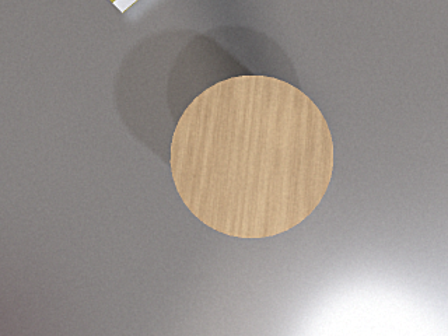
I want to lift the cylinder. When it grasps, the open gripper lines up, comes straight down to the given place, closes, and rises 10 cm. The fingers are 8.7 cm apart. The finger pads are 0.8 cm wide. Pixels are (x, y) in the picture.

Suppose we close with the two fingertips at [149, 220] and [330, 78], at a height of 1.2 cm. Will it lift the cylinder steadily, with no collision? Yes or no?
Yes
